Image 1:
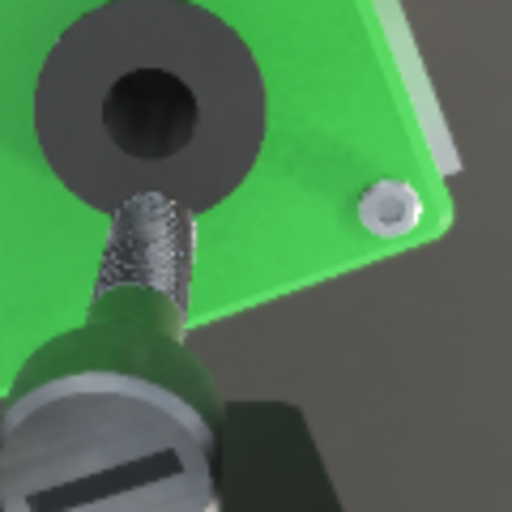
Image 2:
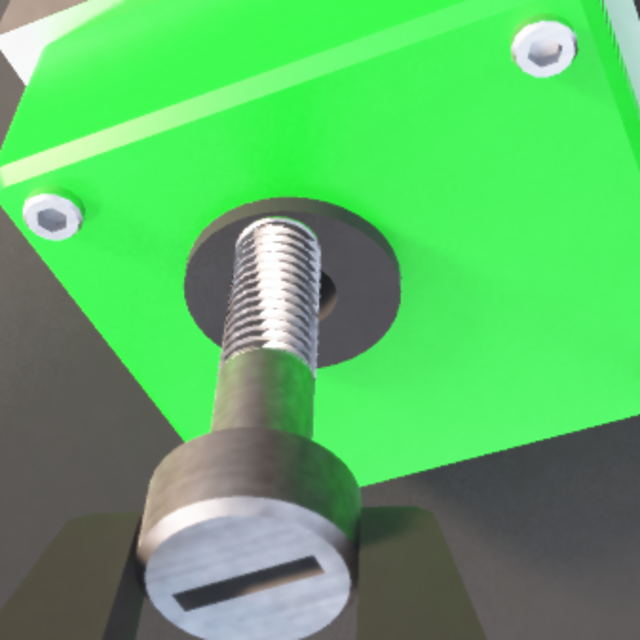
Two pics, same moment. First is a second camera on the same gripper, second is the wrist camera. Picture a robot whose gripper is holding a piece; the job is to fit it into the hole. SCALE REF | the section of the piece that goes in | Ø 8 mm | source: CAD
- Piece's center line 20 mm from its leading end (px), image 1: [131, 344]
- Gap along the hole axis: 4 mm
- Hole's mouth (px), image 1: [149, 114]
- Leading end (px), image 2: [278, 249]
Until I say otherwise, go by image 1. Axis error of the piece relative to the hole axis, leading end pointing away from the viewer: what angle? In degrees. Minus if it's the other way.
-4.1
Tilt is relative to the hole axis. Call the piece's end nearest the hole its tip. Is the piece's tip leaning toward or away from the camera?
It's leaning toward the camera.
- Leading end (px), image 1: [154, 229]
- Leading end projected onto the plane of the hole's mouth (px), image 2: [281, 220]
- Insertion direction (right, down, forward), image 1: [0.02, -0.26, 0.96]
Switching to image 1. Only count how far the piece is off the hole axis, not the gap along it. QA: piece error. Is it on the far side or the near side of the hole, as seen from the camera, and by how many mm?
Far side, 9 mm
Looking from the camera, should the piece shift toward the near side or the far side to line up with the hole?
Near side
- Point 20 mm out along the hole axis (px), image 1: [128, 188]
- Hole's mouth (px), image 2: [292, 295]
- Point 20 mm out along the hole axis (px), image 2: [280, 454]
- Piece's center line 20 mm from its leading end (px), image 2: [264, 404]
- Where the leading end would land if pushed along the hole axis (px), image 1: [158, 212]
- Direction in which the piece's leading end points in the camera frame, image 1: [0.03, -0.33, 0.94]
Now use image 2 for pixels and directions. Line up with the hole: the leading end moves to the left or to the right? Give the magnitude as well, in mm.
2 mm right
